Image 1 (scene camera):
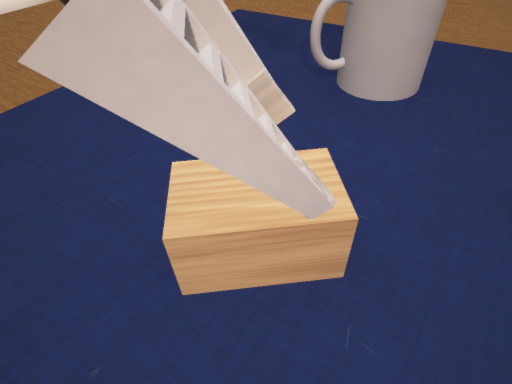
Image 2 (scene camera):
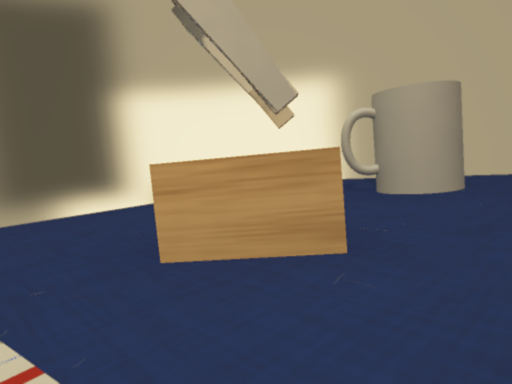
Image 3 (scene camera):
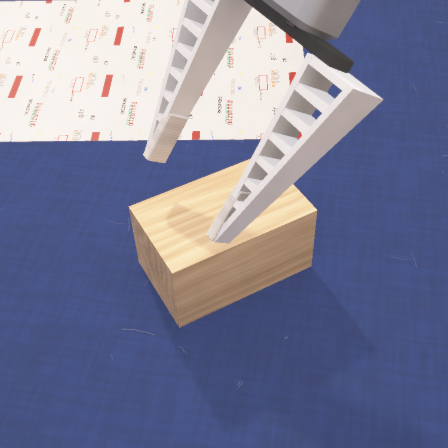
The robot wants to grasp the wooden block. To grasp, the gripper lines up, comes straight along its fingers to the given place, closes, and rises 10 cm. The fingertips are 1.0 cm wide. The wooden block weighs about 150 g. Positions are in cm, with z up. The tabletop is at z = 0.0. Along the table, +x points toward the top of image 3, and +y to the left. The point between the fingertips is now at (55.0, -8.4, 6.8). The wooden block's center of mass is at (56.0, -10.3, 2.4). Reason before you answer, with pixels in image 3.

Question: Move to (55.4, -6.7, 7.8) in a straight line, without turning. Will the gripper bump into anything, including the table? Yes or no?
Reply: Path of the gripper's tip: (184, 196) to (152, 179)
Height above the table: 6.8 cm to 7.8 cm
Nothing is in the way.
Answer: No
